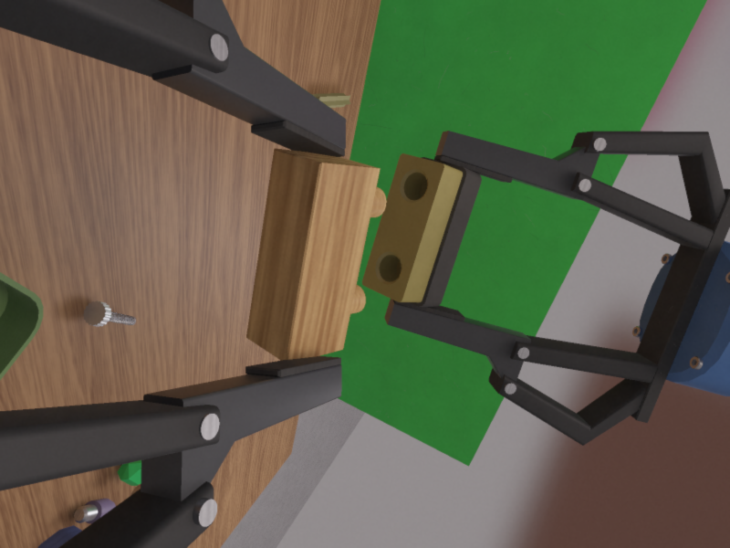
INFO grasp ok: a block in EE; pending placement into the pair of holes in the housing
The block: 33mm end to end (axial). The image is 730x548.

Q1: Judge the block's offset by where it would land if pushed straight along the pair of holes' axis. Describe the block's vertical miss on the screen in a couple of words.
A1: Too far down
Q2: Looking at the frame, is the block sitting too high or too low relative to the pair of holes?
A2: Too low
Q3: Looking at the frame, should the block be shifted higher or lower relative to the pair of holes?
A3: Higher
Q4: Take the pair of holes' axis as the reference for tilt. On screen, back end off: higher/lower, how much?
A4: Lower, 8°
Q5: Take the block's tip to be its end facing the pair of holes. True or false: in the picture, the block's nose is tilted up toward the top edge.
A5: True
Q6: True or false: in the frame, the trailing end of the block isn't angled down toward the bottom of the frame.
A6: False
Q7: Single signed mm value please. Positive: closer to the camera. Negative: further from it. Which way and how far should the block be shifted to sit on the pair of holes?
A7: -9.5
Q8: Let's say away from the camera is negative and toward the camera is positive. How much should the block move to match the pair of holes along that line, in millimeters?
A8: -9.5 mm
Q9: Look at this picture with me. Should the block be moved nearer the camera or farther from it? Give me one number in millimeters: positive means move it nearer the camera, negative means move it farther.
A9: -9.5 mm
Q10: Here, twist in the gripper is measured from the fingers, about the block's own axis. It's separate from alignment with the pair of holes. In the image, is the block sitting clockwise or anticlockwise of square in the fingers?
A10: clockwise
